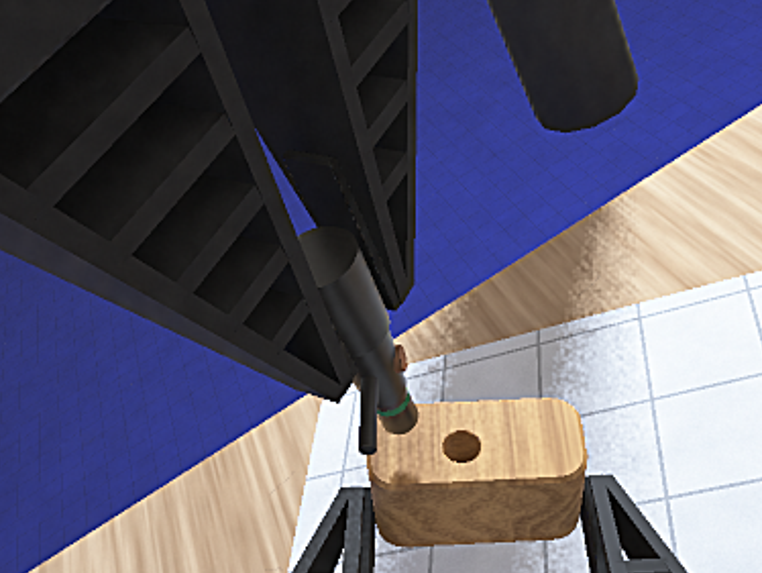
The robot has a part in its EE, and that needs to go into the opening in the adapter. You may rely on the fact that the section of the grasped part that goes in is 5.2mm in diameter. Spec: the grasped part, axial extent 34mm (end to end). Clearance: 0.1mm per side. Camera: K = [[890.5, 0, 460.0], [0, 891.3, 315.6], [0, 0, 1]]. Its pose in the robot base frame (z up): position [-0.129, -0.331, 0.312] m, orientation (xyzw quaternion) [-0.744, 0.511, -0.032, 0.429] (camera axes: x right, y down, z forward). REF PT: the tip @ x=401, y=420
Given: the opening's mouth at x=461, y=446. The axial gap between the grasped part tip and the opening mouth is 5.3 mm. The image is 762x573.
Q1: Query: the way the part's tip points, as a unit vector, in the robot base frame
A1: [0.02, 0.21, -0.98]

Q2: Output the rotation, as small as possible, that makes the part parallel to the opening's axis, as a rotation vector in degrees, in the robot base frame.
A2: [8, 9, 2]

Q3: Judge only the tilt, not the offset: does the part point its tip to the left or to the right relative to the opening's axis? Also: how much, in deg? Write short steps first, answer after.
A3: Tip at x=401, y=420
30 mm back along its center line: x=328, y=279
If it were straight, that would be at x=383, y=260
The difference has a component of 56.1 px to the left
At about 8.83 px/mm, that's 56.1 / 8.83 = 6.4 mm
Its back end leans asin(6.4 / 30) = 12° that way, so its tip points to the right
Final answer: Right, 12°

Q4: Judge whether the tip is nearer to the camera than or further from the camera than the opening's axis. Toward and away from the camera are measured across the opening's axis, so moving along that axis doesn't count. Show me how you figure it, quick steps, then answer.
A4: Tip at x=401, y=420, opening at x=461, y=446
Gap along the axis ≈ 5.3 mm
Pushed straight in, it lands at x=404, y=443
Its miss has a component of 7.9 px further from the camera
Scale that way ≈ 5.76 px/mm
Offset = 7.9 / 5.76 = 1.4 mm
Final answer: Further

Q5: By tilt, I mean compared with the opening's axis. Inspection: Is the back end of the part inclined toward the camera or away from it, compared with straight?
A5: The back end is inclined 3° toward the camera.

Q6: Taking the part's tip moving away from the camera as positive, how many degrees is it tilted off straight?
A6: 3°

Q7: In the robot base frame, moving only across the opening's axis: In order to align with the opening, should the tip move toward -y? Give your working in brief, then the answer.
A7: Move to the right ≈ 8.2 mm, along [0.55, -0.75, -0.37]
Move further from the camera ≈ -1.4 mm, along [0.82, 0.56, 0.08]
y: 8.2 × -0.75 + -1.4 × 0.56 = -6.9 mm
Final answer: Yes

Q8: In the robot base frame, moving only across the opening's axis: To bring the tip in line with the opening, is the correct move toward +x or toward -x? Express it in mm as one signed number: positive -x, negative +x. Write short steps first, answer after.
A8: Move to the right ≈ 8.2 mm, along [0.55, -0.75, -0.37]
Move further from the camera ≈ -1.4 mm, along [0.82, 0.56, 0.08]
x: 8.2 × 0.55 + -1.4 × 0.82 = 3.4 mm
Final answer: -3.4
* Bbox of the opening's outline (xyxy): [442, 431, 481, 462]
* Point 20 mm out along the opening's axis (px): x=458, y=353
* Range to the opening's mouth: 12.8 cm
